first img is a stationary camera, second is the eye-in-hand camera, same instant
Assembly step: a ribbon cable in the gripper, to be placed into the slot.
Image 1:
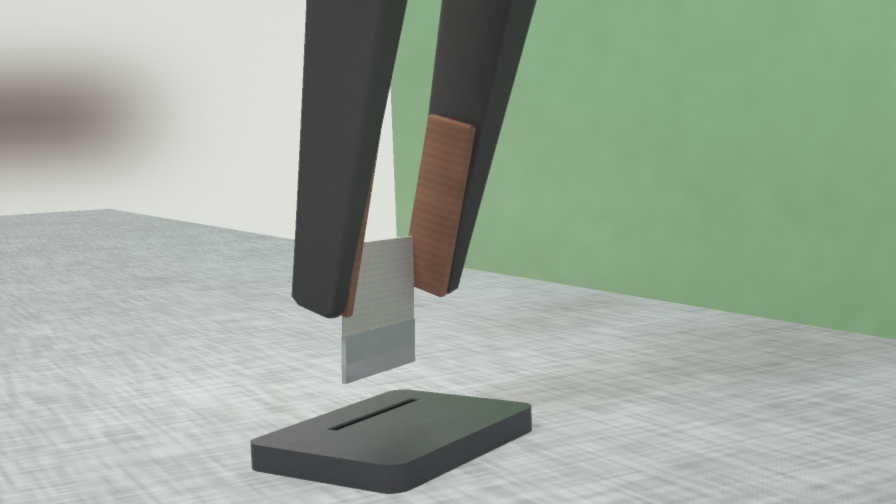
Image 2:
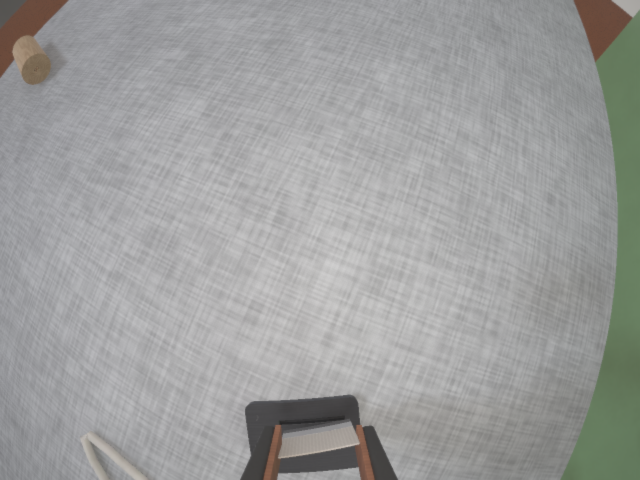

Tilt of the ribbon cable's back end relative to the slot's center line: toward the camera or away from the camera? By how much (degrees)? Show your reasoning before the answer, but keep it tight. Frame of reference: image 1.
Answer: Leading end at (380, 371)
20 mm back along its center line: (379, 280)
If it were straight, that would be at (376, 280)
The difference has a component of 0.2 px away from the camera
At about 0.58 px/mm, that's 0.2 / 0.58 = 0.3 mm
Its back end leans asin(0.3 / 20) = 1° that way, so its leading end points toward the camera
Answer: away, 1°
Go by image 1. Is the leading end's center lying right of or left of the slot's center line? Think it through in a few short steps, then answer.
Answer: Leading end at (380, 371), slot at (375, 413)
Gap along the axis ≈ 8.7 mm
Pushed straight in, it lands at (382, 410)
Its miss has a component of 6.3 px right
Scale that way ≈ 4.6 px/mm
Offset = 6.3 / 4.6 = 1.4 mm
Answer: right
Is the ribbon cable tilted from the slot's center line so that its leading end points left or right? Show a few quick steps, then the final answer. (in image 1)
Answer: Leading end at (380, 371)
20 mm back along its center line: (379, 280)
If it were straight, that would be at (376, 280)
The difference has a component of 2.9 px right
At about 4.63 px/mm, that's 2.9 / 4.63 = 0.6 mm
Its back end leans asin(0.6 / 20) = 2° that way, so its leading end points left
Answer: left
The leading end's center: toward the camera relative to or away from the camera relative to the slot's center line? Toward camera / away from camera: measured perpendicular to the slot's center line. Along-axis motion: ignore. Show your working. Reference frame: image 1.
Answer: Image 1: leading end at (380, 371), slot at (375, 413)
Image 2: leading end at (316, 426), slot at (311, 421)
Let g be the gap along the axis, d the offset away from image 1's camera, and s the offset to the right in image 1
s ≈ 1.4 mm
In image 1 it looks 8.9 mm out along the axis: 0.97 g + 0.24 d = 8.9
In image 2 it looks 2.3 mm out along the axis: 0.31 g - 0.68 d + 0.66 s = 2.3
Solving: g = 8.7 mm, d = 1.9 mm
Answer: away
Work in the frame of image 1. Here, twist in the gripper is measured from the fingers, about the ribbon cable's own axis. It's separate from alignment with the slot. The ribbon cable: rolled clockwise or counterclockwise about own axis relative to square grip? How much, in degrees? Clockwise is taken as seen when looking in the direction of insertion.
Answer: counterclockwise, 11°
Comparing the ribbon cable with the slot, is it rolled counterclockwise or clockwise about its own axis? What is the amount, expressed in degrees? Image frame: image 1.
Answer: counterclockwise, 6°
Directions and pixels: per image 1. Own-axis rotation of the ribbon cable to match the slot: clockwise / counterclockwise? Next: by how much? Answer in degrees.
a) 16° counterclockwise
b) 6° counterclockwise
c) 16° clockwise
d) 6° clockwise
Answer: d
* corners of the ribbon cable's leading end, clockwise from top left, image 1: (342, 383), (410, 361), (414, 361), (346, 383)
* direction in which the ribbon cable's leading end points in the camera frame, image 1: [0.01, 1.00, 0.09]
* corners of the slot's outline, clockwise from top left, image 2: (279, 421), (344, 416), (344, 420), (279, 425)
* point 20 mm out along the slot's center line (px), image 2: (310, 435)
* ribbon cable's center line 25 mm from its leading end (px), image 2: (318, 447)
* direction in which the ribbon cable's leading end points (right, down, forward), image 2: [-0.04, 0.25, 0.97]
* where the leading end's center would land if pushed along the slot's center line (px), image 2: (316, 420)
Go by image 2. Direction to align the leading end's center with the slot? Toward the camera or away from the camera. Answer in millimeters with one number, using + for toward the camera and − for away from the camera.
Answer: -0.4
